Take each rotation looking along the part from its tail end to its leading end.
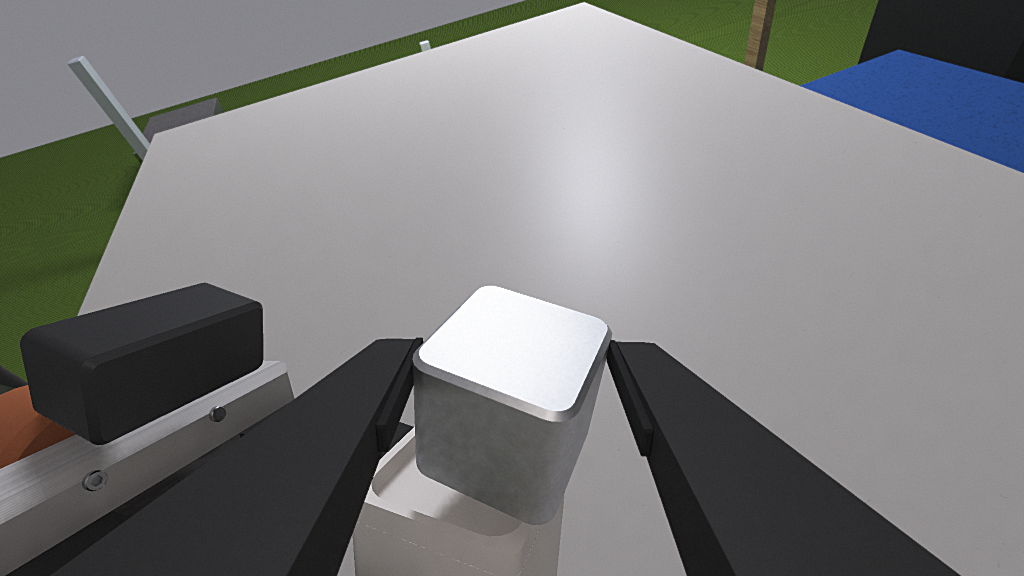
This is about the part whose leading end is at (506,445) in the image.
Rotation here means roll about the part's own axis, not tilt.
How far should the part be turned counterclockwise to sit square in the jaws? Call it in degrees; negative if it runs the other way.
23
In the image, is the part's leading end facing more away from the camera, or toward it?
Away
